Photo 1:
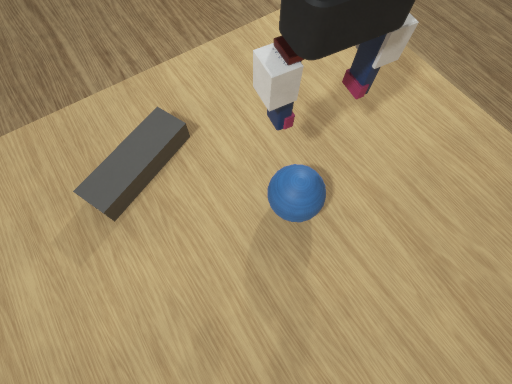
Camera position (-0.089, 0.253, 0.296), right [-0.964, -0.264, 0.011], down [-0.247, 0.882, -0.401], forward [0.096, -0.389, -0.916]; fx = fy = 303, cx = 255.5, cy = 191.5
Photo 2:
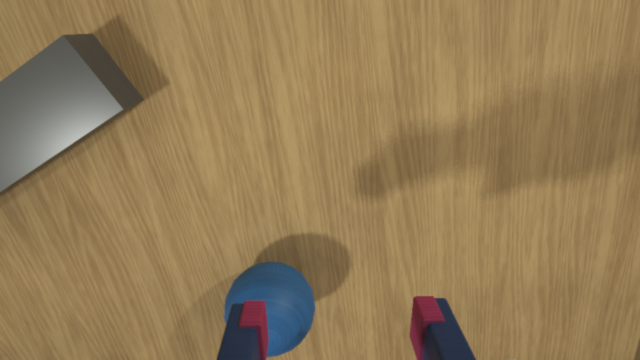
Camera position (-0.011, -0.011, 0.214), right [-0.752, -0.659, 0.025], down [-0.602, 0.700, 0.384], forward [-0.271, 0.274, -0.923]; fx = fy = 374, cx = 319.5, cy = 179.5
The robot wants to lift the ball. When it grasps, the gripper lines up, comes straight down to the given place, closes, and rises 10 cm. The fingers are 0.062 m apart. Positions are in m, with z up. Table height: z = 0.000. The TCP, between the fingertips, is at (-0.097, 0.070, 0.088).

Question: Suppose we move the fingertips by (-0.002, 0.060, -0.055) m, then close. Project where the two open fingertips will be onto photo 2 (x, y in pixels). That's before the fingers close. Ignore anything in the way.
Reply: (218, 314) and (319, 311)

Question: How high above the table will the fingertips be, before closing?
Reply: 0.033 m

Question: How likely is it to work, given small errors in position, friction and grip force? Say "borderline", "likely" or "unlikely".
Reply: likely

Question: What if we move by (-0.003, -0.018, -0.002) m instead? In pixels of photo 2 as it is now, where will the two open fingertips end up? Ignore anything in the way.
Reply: (299, 295) and (444, 291)

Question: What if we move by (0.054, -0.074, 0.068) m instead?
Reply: (240, 194) and (605, 186)

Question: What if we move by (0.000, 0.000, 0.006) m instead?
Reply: (265, 332) and (414, 328)
